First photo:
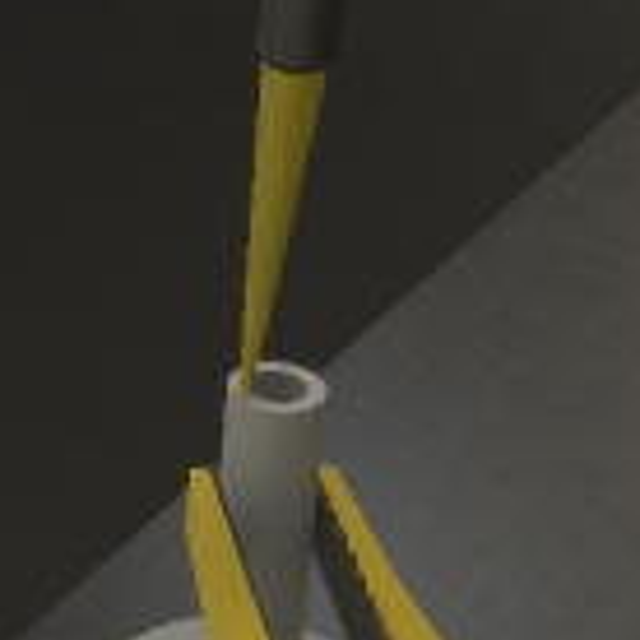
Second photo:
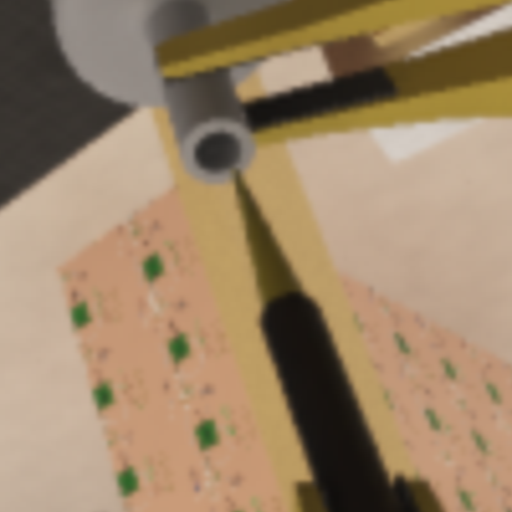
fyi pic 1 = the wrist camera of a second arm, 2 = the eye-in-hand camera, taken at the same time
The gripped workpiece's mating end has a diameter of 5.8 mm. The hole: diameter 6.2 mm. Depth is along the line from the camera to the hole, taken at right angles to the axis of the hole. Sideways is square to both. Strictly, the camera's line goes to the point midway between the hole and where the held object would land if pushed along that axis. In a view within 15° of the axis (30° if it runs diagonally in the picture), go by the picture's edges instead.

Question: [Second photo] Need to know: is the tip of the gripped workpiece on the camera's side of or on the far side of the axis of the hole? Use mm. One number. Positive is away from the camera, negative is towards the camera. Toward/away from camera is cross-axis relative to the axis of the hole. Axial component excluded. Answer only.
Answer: 3.7
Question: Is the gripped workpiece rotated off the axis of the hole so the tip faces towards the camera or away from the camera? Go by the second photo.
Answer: Away
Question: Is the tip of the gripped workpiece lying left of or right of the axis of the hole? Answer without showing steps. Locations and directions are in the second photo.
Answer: Right
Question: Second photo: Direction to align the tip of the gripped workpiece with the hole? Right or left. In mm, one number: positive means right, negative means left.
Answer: -1.4
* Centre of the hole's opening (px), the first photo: (276, 386)
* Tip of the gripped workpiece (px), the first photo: (244, 394)
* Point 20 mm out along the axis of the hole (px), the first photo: (291, 210)
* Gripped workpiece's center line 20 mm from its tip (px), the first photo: (271, 218)
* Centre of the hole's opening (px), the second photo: (218, 152)
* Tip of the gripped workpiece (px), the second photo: (235, 172)
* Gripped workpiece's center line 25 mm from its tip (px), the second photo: (271, 267)
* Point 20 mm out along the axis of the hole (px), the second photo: (244, 234)
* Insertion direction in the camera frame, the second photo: [0.04, -0.52, 0.85]
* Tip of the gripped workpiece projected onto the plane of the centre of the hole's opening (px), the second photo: (235, 171)
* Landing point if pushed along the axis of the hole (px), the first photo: (244, 396)
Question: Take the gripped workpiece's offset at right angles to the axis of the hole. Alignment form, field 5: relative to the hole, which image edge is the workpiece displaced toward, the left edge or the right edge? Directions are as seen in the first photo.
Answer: Left edge
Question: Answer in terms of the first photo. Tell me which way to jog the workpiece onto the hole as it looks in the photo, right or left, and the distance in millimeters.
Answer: Right, 3.0 millimeters
